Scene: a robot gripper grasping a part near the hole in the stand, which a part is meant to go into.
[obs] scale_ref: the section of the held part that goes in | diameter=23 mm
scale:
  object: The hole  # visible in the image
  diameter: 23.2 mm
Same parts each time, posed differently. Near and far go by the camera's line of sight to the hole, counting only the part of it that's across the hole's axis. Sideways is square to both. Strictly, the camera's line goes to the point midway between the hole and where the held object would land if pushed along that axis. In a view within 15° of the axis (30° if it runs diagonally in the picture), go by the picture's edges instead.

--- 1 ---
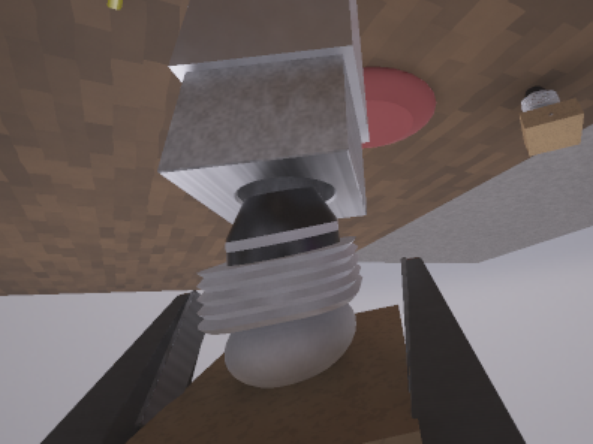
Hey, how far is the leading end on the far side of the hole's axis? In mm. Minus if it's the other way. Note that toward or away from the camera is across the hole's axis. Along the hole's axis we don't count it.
-8.6
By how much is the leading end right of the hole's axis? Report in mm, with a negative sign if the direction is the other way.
-1.6
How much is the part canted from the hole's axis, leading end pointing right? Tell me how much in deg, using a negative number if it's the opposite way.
-9
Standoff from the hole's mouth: 2.5 mm

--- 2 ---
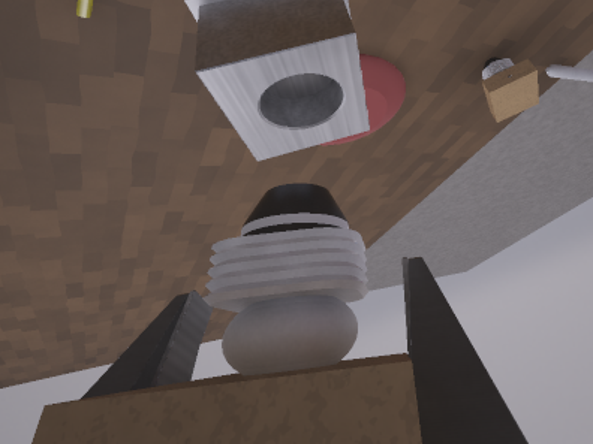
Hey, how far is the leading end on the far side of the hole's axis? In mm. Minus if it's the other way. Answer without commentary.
+1.5
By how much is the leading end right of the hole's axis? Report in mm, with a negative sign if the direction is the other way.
-5.1
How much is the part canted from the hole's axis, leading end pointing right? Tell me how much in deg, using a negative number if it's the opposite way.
+10
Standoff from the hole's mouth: 25.8 mm

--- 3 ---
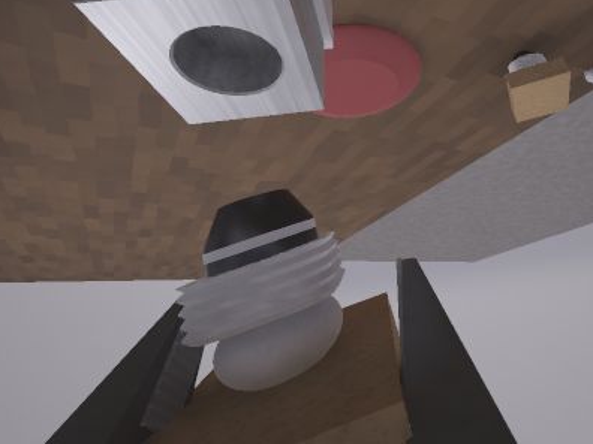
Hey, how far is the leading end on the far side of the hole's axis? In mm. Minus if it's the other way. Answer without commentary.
+13.8
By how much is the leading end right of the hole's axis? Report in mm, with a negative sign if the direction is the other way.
+9.2
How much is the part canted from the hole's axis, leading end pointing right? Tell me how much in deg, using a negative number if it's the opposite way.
-18
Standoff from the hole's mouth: 25.8 mm

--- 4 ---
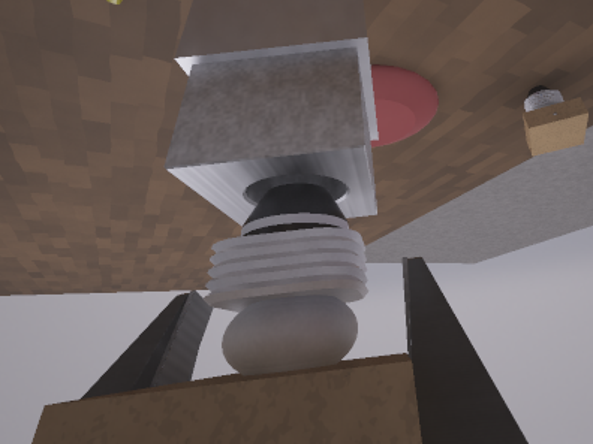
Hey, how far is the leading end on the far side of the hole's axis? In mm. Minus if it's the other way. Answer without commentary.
0.0
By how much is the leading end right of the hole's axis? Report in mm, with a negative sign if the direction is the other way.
0.0
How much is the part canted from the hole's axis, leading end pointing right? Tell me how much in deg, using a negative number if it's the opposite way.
0
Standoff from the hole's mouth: 0.1 mm

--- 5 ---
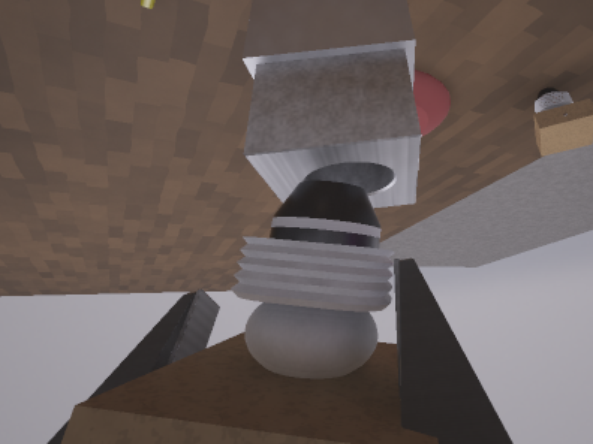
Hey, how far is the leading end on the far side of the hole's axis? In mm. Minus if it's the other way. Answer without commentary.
-10.7
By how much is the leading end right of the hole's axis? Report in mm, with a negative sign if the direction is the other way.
-4.3
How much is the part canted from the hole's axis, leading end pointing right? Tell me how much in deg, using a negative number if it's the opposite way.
+9
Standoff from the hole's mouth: 5.3 mm

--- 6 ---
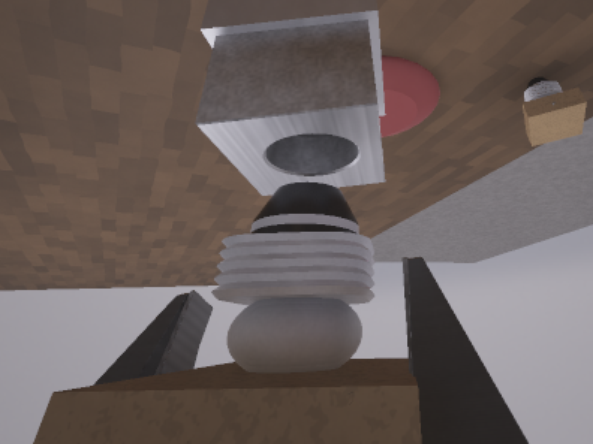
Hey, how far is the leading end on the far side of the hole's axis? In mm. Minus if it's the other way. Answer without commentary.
-1.7
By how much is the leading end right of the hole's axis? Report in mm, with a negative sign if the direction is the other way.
-0.7
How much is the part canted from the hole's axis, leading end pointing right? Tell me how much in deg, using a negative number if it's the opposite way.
+4
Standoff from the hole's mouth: 10.0 mm

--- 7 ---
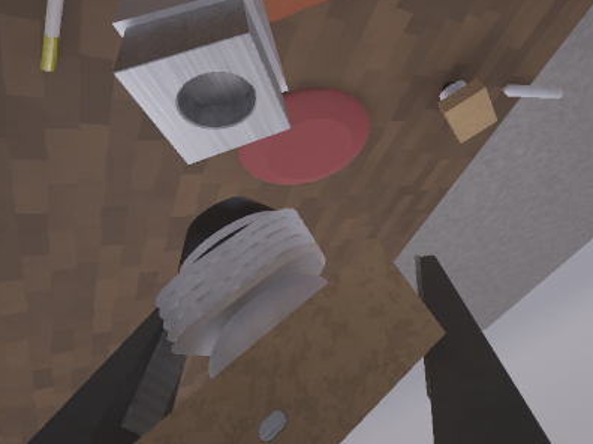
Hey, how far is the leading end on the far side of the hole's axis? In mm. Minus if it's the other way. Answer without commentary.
-1.6
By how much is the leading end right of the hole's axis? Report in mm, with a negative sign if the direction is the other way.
-0.9
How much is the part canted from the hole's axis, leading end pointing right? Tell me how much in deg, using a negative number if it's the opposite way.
-19
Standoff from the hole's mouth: 44.4 mm

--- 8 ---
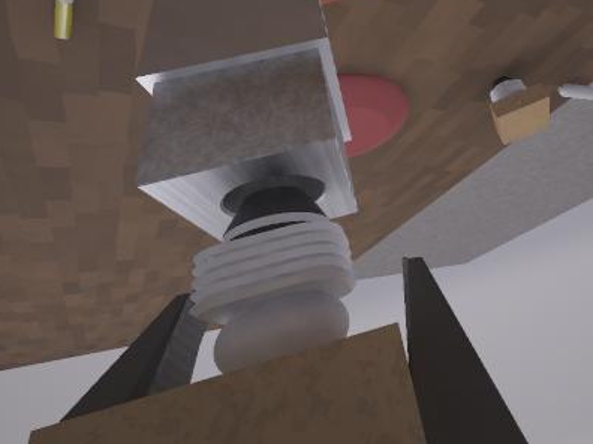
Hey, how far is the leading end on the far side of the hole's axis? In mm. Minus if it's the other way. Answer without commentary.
+0.1
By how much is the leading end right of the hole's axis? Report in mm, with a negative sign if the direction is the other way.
-0.1
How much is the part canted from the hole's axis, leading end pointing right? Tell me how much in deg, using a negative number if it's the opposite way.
0
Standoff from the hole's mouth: 0.2 mm
